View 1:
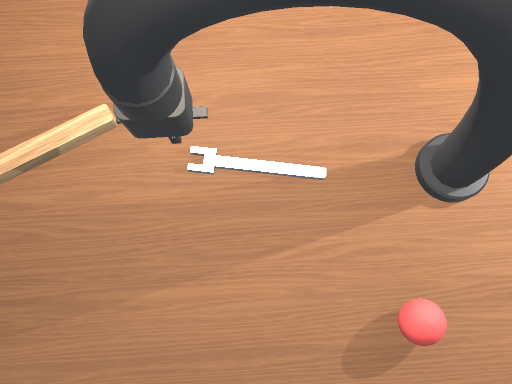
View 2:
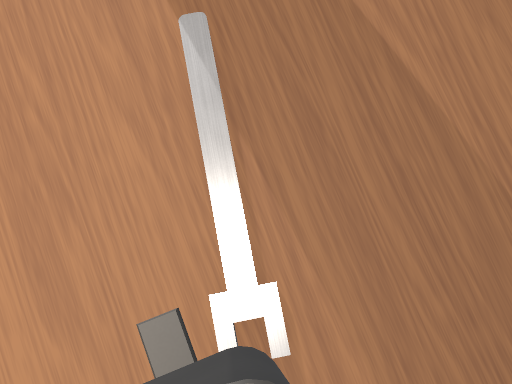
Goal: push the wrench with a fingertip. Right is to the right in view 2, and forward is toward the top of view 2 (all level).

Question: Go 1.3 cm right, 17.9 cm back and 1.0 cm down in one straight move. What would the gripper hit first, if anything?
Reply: The hammer
